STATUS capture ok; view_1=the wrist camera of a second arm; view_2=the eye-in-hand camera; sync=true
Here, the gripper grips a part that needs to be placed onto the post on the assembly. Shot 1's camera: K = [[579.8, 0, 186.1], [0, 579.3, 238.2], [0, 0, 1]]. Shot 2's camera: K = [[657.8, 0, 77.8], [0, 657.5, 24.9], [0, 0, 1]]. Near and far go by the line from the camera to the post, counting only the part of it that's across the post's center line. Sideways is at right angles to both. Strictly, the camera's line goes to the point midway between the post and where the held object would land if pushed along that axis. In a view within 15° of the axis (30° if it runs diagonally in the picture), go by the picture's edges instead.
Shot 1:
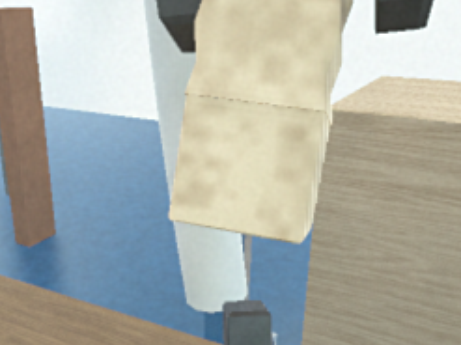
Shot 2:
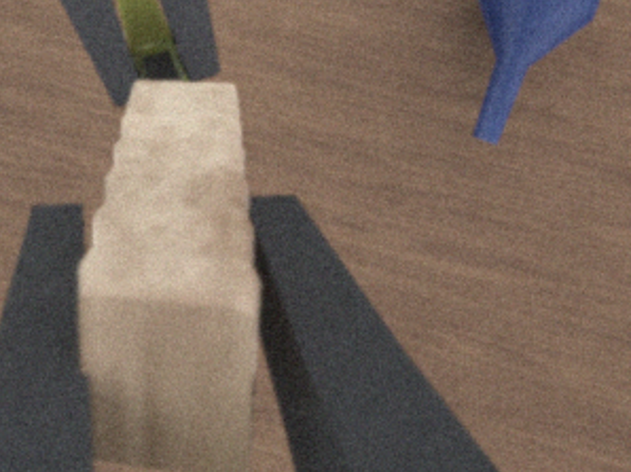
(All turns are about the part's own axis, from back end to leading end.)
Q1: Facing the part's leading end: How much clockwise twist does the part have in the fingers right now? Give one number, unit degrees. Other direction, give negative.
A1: 0

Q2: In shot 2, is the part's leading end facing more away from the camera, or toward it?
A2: away
